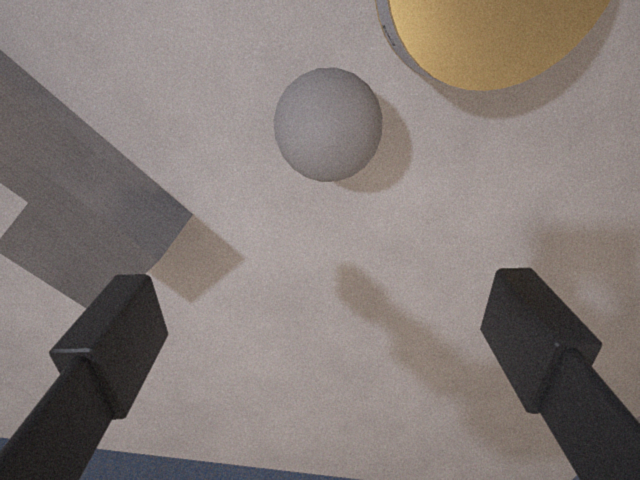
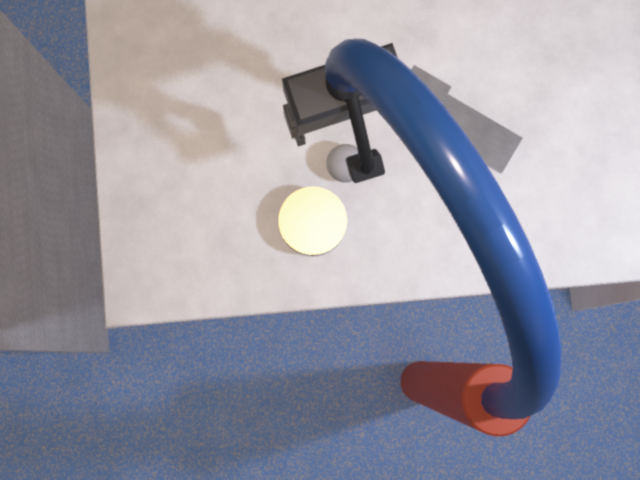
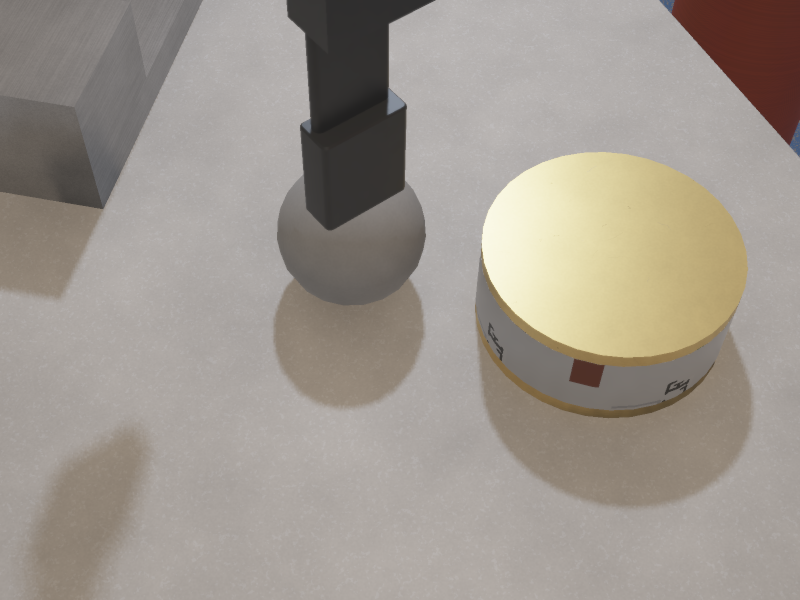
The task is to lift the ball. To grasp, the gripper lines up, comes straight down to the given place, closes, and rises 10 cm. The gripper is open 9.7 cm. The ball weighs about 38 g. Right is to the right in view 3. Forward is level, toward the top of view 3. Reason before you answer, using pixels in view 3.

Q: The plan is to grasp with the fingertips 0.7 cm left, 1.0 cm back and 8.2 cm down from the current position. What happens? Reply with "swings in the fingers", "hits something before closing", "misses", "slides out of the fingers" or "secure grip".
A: Open fingertips: (157, 203) and (325, 396)
Their height above the table: 2.7 cm
Way in: clear.
Between the pads: nothing. They close 1.1 cm to the side of it.
Answer: misses
